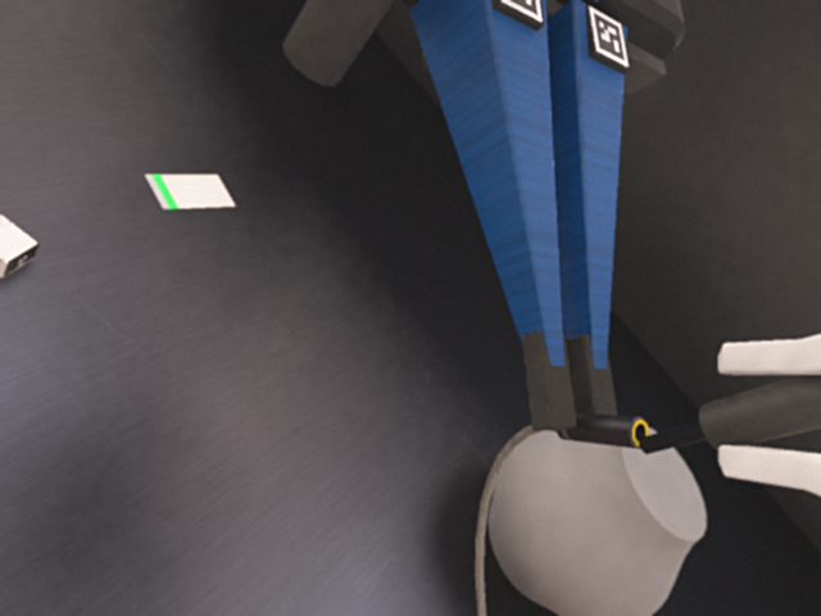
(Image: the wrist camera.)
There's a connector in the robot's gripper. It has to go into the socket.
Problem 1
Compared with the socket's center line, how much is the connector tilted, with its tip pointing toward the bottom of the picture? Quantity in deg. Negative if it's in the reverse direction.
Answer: 18
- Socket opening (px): (640, 433)
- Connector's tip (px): (642, 446)
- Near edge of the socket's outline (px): (634, 432)
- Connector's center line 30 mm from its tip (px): (770, 412)
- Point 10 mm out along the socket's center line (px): (680, 437)
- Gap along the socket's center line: 0.6 mm
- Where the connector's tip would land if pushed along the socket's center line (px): (640, 445)
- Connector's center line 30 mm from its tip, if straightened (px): (779, 462)
